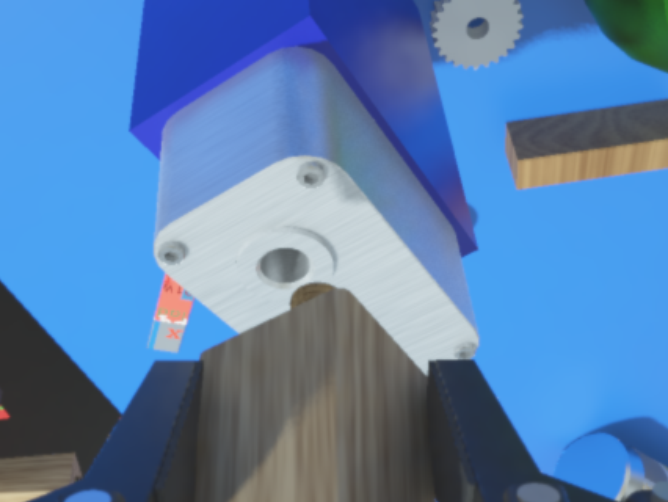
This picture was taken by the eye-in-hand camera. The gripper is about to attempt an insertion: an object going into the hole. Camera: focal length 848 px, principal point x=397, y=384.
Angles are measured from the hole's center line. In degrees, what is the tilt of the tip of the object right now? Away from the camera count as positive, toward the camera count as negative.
+2°
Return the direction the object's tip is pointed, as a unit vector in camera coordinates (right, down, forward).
[-0.06, -0.77, 0.63]
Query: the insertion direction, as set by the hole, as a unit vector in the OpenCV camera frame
[-0.12, -0.79, 0.60]
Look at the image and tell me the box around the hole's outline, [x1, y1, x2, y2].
[260, 250, 310, 286]
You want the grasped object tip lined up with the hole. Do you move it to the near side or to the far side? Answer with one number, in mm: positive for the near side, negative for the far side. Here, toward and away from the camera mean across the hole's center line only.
-18
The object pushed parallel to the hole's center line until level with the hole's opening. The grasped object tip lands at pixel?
x=309, y=200
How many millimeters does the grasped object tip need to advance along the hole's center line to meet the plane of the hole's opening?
26 mm
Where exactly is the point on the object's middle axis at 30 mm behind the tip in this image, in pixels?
x=318, y=440
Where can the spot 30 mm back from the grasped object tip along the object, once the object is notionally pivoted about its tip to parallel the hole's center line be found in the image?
x=329, y=444
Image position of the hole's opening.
x=285, y=268
